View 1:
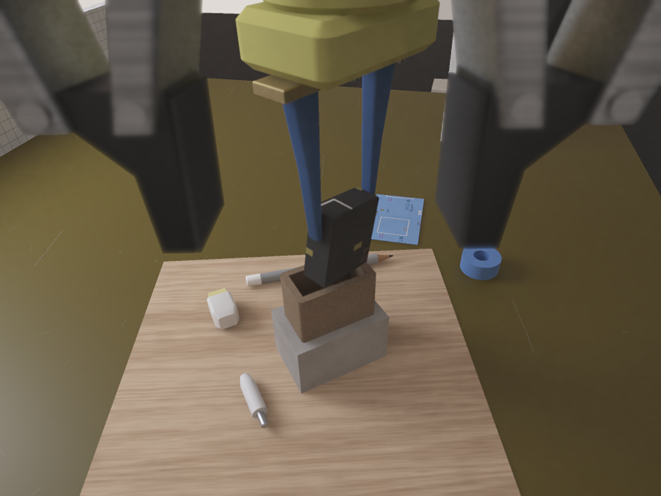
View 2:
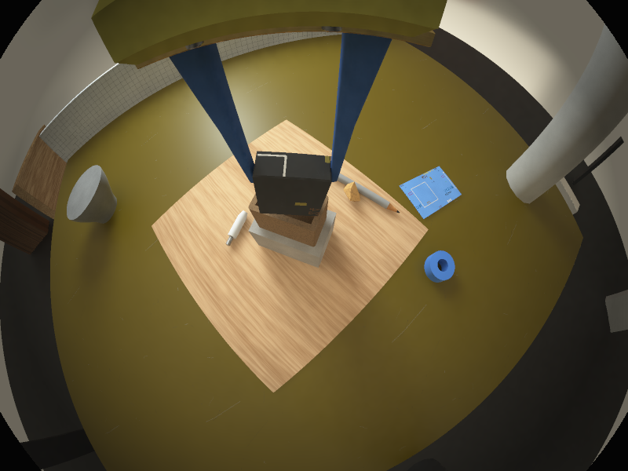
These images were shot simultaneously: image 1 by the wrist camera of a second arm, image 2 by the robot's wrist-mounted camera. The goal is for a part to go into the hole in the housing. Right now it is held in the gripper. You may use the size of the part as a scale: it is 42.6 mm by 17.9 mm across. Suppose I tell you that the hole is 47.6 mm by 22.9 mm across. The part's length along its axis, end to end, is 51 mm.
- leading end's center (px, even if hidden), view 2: [289, 204]
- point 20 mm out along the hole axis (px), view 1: [327, 250]
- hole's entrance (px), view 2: [287, 201]
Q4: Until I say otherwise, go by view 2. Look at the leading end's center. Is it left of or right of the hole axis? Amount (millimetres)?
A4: right, 1 mm
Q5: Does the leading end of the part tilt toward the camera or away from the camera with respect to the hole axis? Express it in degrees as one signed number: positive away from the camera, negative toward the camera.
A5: 4.9
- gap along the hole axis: 6 mm
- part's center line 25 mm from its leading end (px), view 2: [291, 187]
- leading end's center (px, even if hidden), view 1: [336, 269]
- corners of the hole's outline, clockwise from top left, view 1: [288, 275], [350, 253], [367, 272], [302, 296]
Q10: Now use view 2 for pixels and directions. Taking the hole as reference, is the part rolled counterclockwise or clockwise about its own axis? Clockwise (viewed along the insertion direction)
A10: counterclockwise
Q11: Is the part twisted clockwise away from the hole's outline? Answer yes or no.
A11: No
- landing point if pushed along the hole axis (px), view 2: [290, 207]
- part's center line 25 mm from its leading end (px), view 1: [340, 237]
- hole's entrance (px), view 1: [328, 274]
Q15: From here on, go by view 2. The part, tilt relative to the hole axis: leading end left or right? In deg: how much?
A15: left, 7.1 degrees
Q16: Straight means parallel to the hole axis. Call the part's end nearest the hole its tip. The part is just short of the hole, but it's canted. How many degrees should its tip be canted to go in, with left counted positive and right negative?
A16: -7.1°
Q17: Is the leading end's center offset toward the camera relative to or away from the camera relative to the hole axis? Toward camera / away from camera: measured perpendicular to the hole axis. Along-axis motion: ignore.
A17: toward
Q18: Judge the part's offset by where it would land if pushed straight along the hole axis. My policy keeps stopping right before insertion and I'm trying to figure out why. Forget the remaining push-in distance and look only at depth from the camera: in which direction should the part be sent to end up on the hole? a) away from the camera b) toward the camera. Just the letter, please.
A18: a
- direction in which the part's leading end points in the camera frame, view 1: [-0.11, 0.82, 0.57]
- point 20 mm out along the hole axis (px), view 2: [285, 188]
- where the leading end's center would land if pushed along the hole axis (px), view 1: [336, 276]
